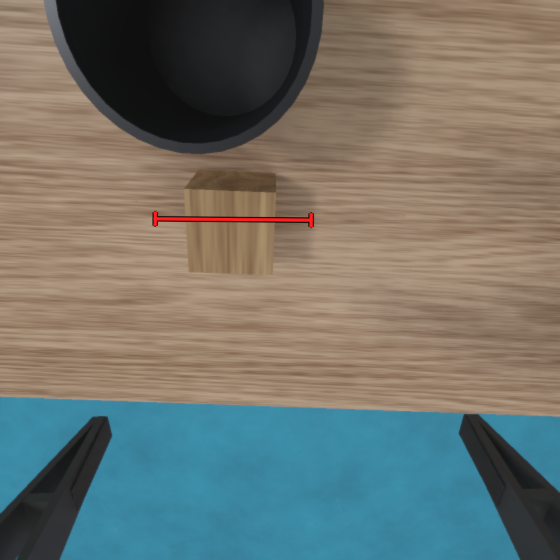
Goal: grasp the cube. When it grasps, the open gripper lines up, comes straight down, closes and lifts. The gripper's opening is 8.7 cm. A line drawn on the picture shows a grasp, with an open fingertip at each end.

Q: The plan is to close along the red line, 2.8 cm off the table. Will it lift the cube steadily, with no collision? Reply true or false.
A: true
